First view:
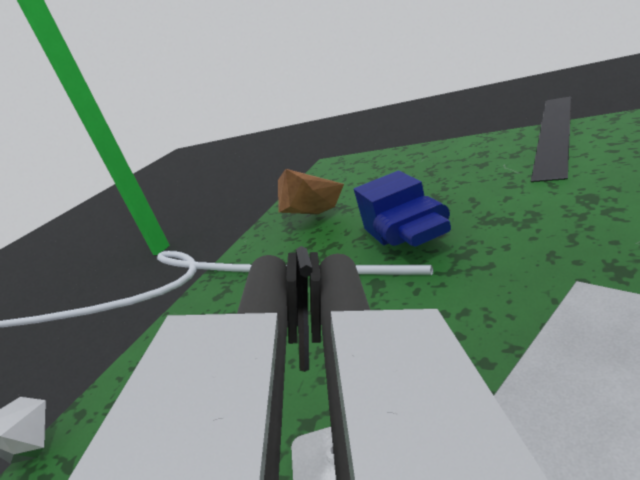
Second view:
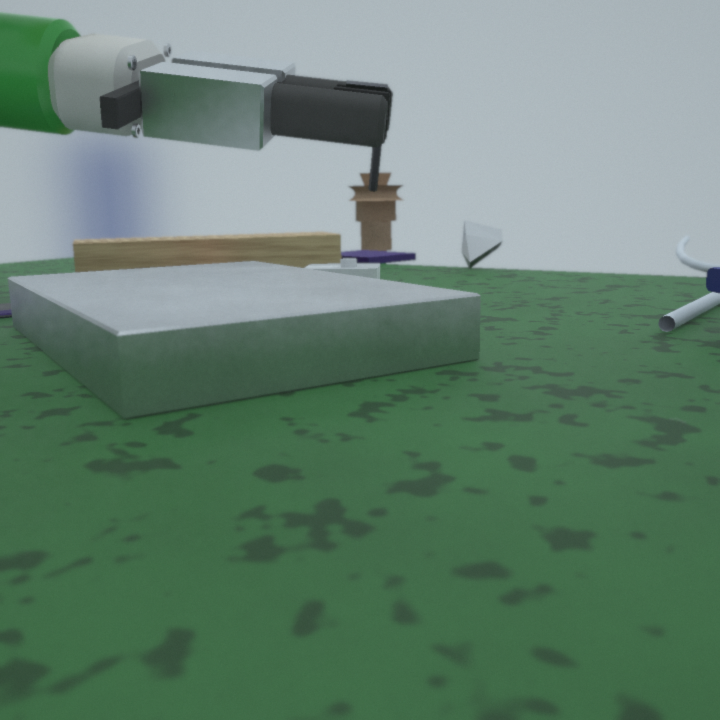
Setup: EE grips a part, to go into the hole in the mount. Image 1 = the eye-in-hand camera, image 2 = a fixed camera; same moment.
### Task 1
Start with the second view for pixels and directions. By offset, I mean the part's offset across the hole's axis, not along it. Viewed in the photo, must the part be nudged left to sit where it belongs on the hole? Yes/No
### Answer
Yes
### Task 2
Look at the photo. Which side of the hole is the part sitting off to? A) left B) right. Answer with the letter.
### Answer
B
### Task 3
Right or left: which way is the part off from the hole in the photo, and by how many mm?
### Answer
Right, 9.6 mm
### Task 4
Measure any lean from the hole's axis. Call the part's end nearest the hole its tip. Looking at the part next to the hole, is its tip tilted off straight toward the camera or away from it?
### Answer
Its tip is tilted off away from the camera.
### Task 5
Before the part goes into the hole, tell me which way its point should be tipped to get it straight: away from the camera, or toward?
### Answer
Toward
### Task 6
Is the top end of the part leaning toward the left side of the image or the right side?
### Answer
Right side
